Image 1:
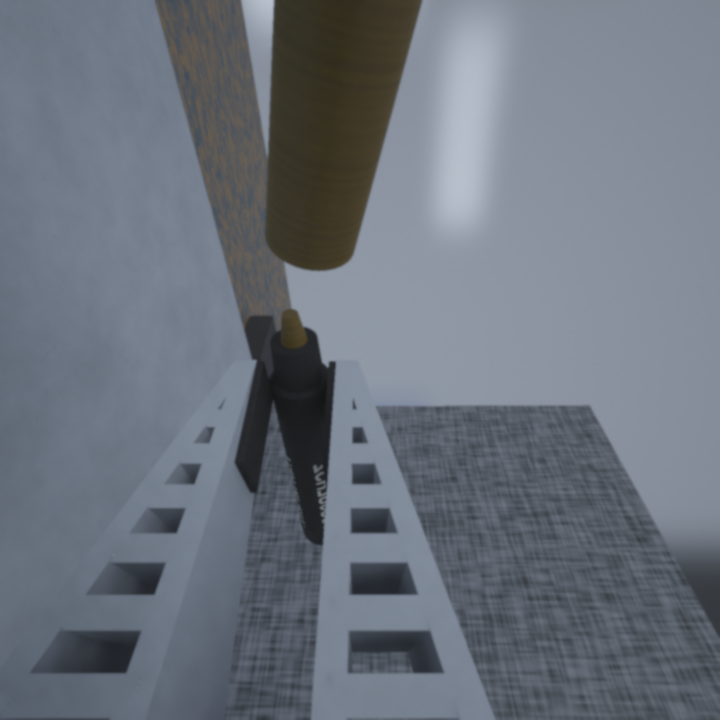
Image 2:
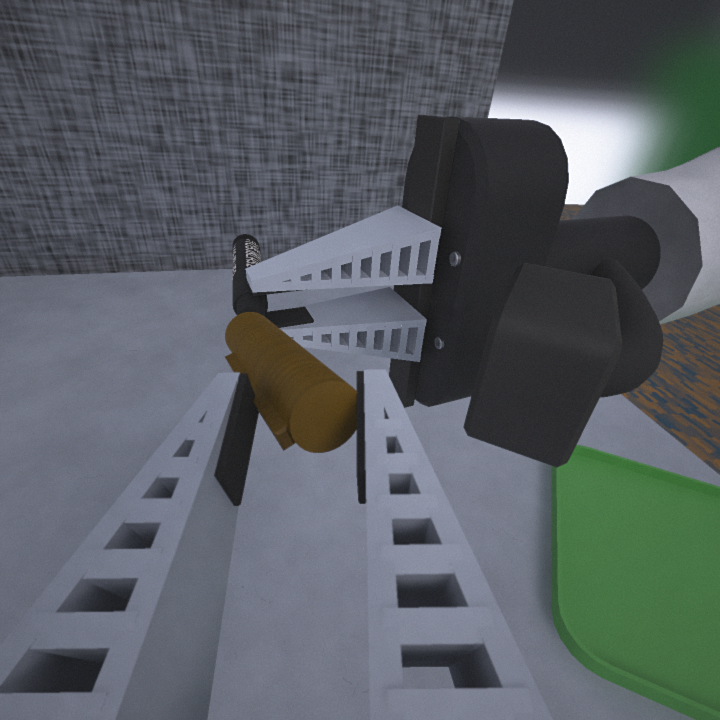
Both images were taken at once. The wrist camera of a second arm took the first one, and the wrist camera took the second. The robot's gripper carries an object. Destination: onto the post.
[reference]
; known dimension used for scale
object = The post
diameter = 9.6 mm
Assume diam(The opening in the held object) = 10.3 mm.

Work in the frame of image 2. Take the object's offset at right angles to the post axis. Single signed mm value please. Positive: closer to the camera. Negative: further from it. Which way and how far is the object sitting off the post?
4.7
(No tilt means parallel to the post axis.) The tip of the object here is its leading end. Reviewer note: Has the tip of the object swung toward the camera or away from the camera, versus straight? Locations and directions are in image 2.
The tip has swung 15° away from the camera.
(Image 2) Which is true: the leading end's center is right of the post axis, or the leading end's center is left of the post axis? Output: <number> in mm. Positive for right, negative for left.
-1.0
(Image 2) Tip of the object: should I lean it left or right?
Right.
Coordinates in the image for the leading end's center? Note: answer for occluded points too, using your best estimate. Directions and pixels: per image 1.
[310, 240]
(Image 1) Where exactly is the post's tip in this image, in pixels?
[289, 313]
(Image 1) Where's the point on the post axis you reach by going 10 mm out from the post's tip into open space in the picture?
[281, 259]
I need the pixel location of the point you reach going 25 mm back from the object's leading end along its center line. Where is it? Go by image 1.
[341, 42]
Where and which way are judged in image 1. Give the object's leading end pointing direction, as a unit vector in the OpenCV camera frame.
[-0.22, 0.56, 0.80]
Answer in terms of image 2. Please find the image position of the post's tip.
[252, 327]
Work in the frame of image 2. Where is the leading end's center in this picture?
[249, 335]
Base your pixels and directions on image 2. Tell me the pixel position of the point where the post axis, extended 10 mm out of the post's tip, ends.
[253, 344]
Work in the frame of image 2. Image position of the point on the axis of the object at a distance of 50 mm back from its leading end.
[317, 407]
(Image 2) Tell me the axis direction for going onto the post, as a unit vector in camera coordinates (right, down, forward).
[-0.25, -0.56, 0.79]
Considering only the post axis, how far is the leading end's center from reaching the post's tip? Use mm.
12.7 mm
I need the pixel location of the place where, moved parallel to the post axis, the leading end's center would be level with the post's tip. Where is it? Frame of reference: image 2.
[248, 314]
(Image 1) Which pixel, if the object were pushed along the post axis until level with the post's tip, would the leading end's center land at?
[318, 310]
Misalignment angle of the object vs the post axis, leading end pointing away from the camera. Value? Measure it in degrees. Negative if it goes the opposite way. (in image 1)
16
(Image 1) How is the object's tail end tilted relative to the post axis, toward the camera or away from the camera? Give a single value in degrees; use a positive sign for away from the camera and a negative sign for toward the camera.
-16
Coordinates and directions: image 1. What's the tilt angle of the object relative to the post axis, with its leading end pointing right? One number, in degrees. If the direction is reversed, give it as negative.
-11
